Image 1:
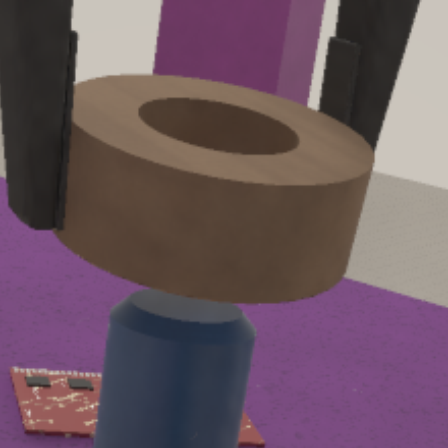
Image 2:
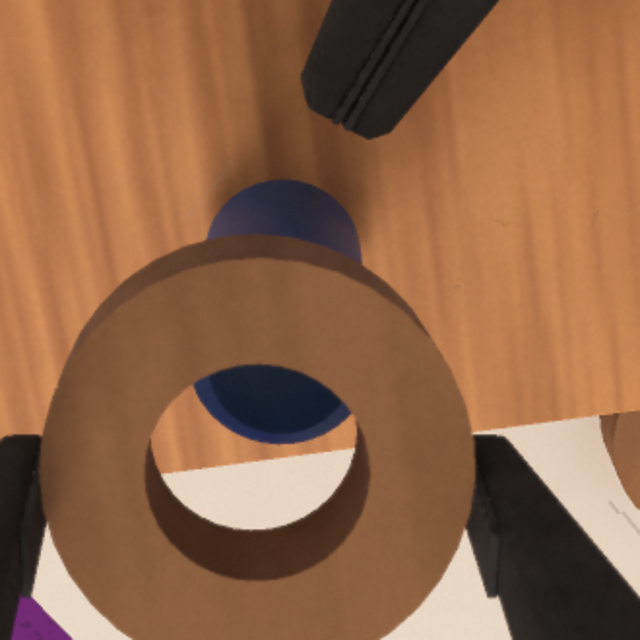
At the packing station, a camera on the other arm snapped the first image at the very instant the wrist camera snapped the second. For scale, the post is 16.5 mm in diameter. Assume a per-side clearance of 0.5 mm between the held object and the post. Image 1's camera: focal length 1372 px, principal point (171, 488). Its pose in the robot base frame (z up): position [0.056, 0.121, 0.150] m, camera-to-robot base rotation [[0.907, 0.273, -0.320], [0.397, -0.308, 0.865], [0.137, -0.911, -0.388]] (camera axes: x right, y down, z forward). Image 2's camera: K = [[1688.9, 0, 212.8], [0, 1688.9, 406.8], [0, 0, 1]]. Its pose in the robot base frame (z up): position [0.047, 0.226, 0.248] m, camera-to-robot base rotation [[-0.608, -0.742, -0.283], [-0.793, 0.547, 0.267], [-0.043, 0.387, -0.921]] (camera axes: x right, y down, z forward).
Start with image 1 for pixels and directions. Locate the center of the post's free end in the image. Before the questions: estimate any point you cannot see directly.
(185, 304)
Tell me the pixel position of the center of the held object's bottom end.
(197, 238)
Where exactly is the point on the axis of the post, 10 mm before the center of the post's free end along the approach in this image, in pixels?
(199, 215)
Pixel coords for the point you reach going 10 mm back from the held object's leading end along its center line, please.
(214, 151)
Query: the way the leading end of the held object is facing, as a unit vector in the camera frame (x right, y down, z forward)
[-0.17, 0.84, 0.52]
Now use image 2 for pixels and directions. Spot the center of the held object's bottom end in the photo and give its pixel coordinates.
(253, 431)
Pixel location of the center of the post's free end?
(280, 367)
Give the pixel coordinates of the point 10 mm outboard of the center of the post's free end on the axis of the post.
(279, 412)
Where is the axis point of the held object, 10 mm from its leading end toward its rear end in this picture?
(256, 464)
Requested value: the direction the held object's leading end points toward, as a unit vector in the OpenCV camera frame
[0.00, -0.24, 0.97]
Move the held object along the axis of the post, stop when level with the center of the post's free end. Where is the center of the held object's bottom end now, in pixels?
(255, 401)
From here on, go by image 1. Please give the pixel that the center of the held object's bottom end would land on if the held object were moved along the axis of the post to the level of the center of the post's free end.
(188, 296)
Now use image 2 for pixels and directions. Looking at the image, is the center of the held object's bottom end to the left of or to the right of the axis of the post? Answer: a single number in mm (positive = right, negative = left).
-2.1
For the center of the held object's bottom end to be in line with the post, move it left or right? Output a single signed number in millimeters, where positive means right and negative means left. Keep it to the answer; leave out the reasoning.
2.1
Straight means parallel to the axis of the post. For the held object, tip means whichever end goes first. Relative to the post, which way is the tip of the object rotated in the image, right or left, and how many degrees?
Left, 2 degrees
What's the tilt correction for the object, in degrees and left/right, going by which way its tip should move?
2° right
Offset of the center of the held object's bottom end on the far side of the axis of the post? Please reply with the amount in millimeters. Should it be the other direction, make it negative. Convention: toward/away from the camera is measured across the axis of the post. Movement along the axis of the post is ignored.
3.3
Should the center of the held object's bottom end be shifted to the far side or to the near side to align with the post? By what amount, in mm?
near side, 3.3 mm
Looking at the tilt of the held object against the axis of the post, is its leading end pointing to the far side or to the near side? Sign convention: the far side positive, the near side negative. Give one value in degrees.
9
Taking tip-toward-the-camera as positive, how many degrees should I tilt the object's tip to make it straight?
9 degrees
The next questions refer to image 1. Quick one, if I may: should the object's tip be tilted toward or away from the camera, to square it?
Toward
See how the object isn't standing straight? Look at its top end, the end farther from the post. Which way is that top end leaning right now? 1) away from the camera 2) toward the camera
2
